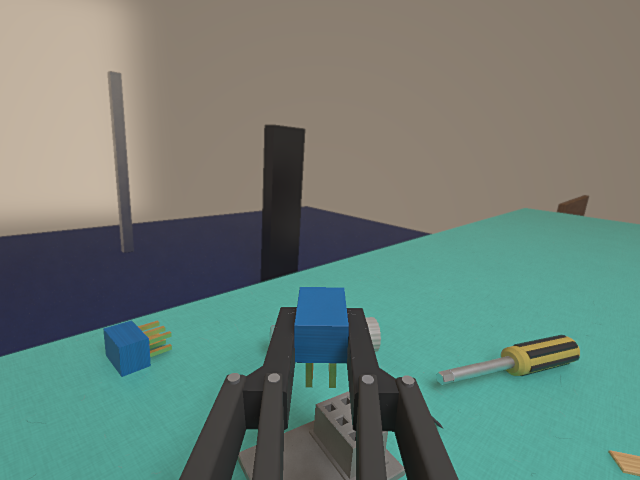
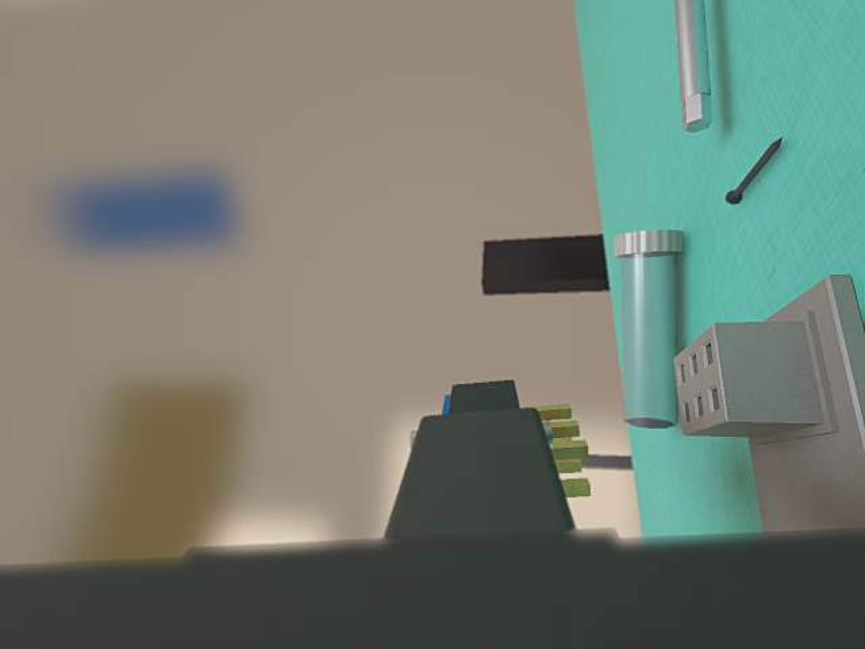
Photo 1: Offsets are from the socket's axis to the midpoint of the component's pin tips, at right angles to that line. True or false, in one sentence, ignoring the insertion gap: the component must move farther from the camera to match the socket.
True, it must move farther from the camera.

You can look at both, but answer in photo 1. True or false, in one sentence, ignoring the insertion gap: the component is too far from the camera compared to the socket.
False, it is not too far from the camera.

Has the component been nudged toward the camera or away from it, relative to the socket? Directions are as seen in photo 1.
Toward it

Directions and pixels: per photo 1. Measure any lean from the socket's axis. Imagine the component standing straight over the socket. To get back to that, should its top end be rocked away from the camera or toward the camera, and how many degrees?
Away from the camera, 6 degrees.

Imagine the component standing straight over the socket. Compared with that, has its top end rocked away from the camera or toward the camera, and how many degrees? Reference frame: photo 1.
Toward the camera, 6 degrees.

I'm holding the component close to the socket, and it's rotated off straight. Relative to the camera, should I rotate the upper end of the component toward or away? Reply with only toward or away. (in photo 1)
away

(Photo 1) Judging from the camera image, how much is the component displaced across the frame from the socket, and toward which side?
19.0 mm toward the left

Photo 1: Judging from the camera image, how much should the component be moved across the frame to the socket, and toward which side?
19.0 mm toward the right

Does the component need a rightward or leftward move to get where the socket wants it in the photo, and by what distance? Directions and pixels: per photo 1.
Rightward, 19.0 mm

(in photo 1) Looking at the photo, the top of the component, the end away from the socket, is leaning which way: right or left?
left

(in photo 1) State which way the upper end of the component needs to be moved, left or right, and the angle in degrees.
Right, 3 degrees

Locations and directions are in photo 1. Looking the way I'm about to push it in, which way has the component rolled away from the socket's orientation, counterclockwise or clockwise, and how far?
Clockwise, 33°.

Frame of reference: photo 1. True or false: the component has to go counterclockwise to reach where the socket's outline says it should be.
True.

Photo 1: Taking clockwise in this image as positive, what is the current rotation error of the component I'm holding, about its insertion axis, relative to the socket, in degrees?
+33°
